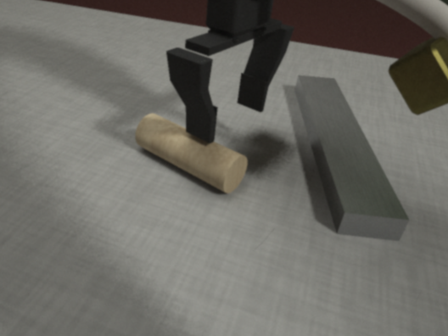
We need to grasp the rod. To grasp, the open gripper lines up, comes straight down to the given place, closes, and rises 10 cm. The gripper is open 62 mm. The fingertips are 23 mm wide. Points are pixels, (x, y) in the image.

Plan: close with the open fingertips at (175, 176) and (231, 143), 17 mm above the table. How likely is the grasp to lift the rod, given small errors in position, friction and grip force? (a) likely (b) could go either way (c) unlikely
a
